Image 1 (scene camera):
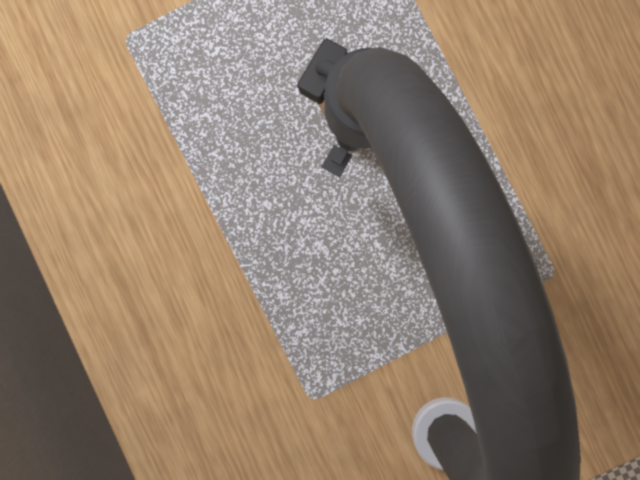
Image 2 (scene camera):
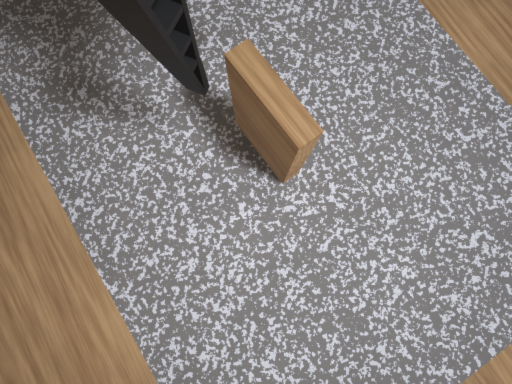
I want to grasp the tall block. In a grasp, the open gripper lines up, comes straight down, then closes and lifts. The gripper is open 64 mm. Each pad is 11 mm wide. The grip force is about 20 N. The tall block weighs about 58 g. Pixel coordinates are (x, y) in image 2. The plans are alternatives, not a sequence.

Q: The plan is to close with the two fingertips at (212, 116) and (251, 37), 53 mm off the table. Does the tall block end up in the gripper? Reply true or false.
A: false

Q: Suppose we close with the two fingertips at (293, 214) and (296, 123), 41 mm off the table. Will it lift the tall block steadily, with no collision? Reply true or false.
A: false

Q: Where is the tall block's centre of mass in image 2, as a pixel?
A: (268, 125)

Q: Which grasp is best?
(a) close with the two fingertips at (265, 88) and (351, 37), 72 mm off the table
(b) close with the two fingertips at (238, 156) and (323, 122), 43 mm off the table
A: (b)

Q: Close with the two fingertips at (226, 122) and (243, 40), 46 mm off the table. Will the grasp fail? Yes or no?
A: Yes

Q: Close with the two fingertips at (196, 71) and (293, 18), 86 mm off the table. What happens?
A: It's held firmly, and lifts cleanly.

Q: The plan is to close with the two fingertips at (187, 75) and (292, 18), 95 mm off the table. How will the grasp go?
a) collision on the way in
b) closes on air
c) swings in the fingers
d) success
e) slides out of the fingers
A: b

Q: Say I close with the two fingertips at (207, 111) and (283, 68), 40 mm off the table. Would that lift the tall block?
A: Yes

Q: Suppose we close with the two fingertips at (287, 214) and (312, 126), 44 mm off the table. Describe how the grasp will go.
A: A finger catches its edge, and pushes it aside.

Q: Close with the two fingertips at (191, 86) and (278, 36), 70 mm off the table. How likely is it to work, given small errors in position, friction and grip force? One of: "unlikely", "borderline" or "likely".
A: borderline
